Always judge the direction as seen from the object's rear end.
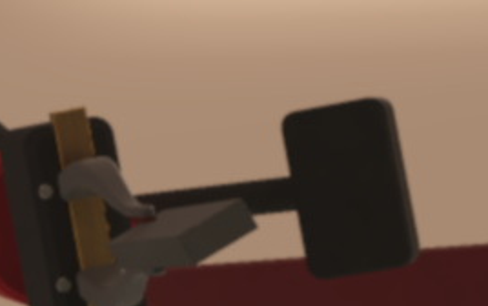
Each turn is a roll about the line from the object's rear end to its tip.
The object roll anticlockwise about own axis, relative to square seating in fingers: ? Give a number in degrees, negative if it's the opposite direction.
-19
